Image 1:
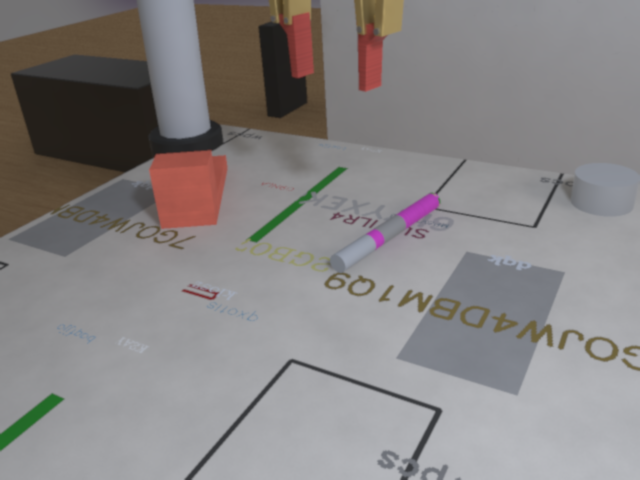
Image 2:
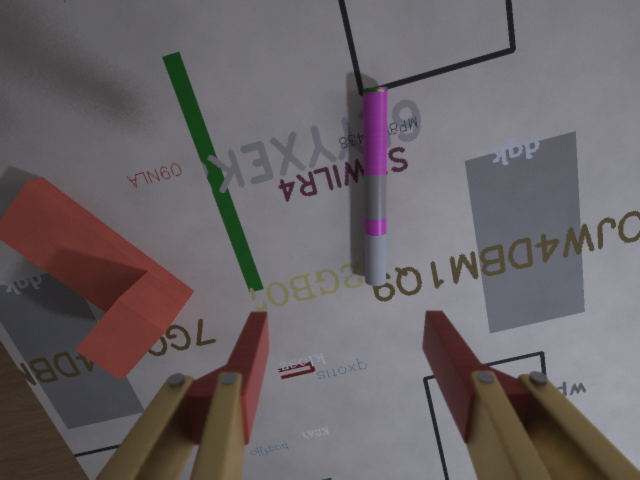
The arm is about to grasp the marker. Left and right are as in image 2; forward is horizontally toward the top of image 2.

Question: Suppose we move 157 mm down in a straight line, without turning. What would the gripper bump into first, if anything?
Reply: The marker
